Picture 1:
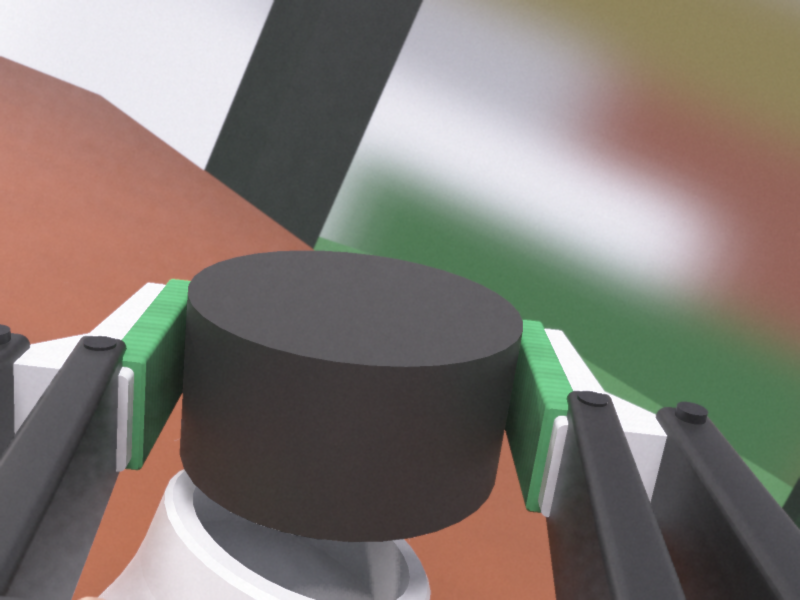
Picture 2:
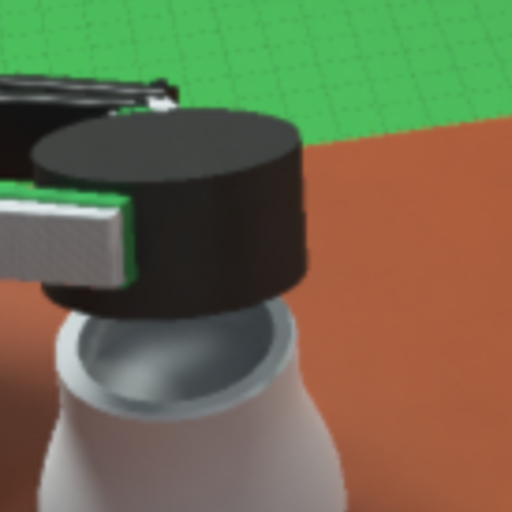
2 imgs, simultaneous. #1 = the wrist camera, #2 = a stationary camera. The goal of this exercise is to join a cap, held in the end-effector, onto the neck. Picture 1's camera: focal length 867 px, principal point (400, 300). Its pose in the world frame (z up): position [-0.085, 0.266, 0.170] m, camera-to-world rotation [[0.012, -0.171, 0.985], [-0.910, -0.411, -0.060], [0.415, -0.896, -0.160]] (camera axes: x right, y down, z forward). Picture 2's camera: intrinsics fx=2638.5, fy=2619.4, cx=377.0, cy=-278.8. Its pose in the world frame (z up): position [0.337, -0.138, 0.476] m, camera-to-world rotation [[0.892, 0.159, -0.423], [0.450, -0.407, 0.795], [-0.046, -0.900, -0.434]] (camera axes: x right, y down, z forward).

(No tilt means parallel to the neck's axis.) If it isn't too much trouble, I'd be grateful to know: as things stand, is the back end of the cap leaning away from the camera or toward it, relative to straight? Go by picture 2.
Away
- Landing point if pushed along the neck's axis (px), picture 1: (304, 528)
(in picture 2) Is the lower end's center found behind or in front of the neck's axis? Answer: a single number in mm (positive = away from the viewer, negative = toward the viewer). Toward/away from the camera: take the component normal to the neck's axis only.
-0.6
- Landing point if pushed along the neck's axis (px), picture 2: (181, 337)
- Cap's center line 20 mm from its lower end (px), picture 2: (169, 188)
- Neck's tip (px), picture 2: (175, 336)
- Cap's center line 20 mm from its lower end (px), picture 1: (351, 352)
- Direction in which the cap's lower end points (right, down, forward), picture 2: [0.05, 0.99, 0.11]
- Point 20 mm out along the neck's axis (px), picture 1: (346, 440)
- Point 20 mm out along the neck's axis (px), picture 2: (168, 264)
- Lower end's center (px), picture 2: (174, 276)
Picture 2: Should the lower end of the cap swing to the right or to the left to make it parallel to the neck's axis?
Right
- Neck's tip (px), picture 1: (303, 531)
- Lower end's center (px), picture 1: (340, 450)
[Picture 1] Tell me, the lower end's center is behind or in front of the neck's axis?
Behind
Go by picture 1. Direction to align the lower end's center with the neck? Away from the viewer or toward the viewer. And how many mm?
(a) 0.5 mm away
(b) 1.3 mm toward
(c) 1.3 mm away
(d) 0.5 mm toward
b
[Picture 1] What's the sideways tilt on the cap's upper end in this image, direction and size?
Left, 16°
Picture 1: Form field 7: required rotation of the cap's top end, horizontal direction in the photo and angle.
Right, 16°
